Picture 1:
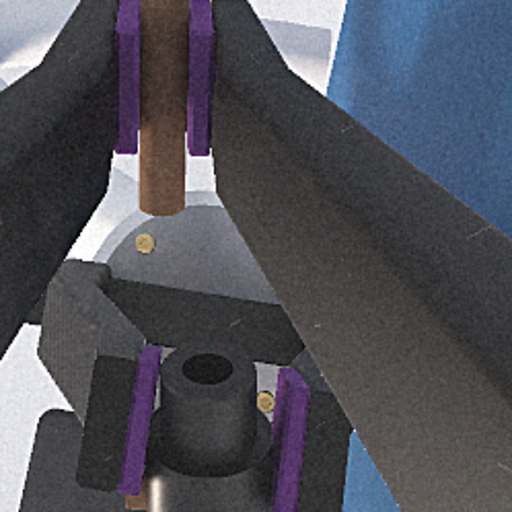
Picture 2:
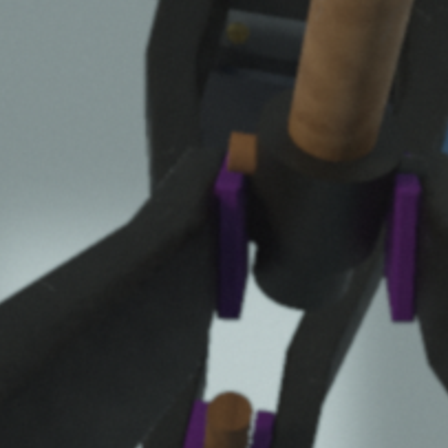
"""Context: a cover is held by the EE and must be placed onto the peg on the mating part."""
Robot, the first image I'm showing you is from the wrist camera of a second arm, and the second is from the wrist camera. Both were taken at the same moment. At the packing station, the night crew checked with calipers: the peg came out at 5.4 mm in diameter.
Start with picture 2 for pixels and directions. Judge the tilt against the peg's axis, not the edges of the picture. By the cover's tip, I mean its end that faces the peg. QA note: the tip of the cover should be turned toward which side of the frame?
Right

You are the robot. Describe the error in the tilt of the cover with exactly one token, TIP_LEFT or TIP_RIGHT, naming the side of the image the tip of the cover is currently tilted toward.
TIP_LEFT

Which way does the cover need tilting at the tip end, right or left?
Right

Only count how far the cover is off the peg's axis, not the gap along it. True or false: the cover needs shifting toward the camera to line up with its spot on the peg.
True

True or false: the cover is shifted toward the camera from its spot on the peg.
False

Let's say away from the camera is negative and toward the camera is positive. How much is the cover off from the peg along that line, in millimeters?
-8.1 mm

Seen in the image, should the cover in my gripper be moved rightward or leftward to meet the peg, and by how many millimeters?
Leftward, 5.9 mm
